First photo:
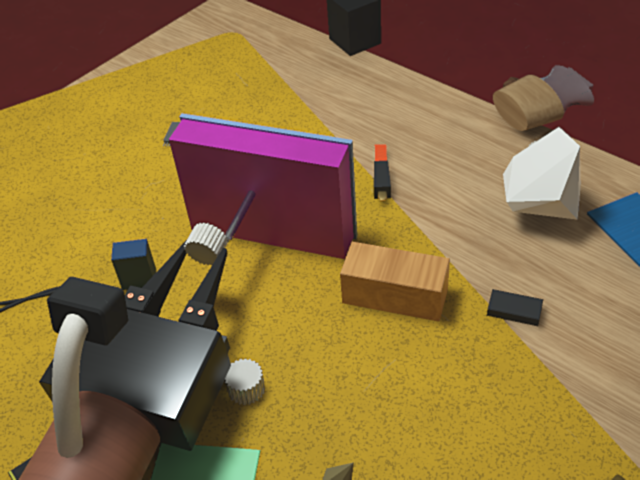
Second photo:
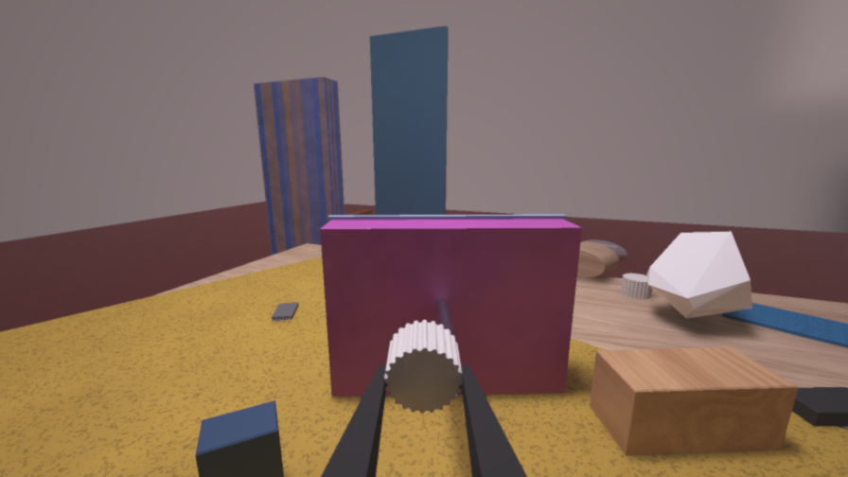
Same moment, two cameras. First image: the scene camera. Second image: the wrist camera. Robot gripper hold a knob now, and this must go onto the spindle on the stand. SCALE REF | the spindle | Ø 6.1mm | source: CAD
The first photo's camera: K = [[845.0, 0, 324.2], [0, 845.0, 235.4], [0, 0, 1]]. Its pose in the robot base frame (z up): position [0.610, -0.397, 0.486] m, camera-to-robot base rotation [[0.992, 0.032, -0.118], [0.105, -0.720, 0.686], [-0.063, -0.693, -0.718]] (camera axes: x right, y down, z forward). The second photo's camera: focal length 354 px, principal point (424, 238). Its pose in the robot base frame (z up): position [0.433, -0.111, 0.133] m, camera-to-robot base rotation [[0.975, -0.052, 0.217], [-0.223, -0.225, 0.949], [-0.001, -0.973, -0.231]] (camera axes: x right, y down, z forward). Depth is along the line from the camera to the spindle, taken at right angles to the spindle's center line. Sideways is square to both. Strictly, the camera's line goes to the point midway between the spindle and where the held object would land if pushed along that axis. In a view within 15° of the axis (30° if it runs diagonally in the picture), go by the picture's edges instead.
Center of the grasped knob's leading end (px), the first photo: (210, 235)
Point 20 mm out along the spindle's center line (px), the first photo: (215, 260)
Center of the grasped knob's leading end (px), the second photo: (423, 350)
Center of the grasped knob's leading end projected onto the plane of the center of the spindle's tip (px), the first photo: (211, 234)
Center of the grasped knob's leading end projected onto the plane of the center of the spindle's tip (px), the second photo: (423, 348)
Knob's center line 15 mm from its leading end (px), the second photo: (423, 377)
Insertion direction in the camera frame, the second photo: [-0.02, -0.23, 0.97]
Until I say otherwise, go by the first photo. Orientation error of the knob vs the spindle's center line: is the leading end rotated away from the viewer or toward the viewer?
Toward
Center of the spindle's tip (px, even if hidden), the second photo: (451, 357)
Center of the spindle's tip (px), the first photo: (226, 240)
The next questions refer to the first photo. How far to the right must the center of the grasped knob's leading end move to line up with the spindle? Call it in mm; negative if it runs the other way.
11.4
